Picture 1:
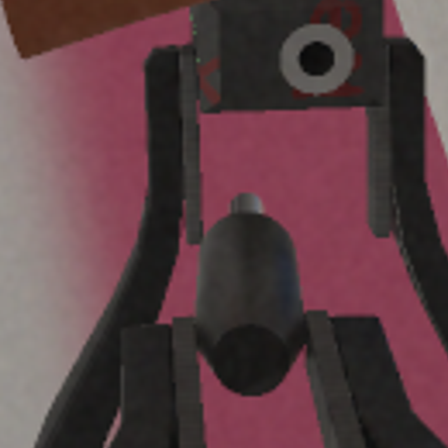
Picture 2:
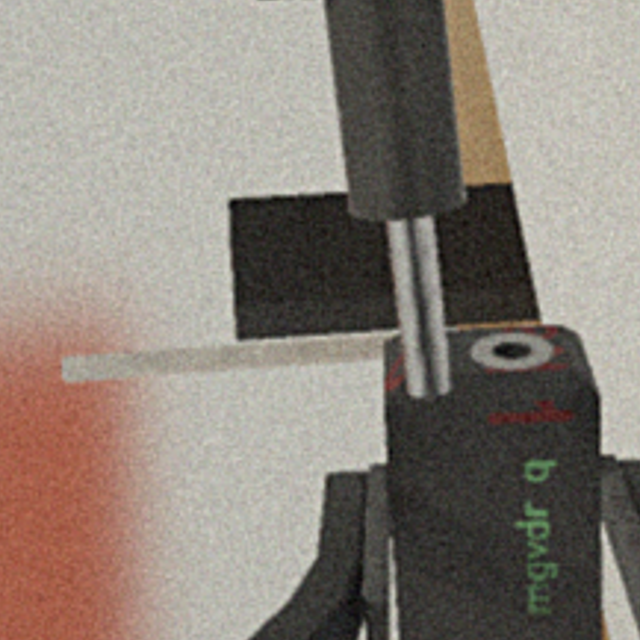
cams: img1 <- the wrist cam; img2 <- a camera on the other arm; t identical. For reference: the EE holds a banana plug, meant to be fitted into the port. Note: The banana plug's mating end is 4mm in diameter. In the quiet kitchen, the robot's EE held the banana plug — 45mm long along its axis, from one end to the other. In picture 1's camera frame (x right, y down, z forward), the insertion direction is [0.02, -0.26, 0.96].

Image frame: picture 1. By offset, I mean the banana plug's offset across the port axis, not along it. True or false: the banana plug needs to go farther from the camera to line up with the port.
False
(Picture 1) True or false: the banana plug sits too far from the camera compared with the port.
True
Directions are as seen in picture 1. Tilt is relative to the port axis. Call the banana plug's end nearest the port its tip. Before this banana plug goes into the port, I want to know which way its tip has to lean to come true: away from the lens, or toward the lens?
Toward the lens
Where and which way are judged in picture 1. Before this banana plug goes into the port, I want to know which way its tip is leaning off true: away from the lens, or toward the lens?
Away from the lens
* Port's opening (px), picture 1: (316, 58)
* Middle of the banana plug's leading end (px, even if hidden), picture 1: (246, 207)
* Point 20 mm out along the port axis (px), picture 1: (340, 112)
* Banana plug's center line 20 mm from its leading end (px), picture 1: (247, 264)
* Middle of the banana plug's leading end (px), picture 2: (430, 394)
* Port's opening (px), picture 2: (512, 350)
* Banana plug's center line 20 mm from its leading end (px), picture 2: (405, 182)
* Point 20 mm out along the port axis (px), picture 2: (507, 169)
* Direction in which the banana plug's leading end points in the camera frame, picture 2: [0.13, 0.97, 0.22]
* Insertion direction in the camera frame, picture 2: [0.07, 0.95, 0.31]
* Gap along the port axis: 4.1 mm
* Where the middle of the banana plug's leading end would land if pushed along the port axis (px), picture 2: (432, 434)
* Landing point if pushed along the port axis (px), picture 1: (243, 194)
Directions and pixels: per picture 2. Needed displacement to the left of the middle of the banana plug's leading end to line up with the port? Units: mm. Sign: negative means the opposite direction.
-8.1
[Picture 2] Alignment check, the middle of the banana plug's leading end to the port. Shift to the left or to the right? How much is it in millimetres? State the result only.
8.1 mm right
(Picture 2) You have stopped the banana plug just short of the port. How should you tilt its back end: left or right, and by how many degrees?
Right, 4°
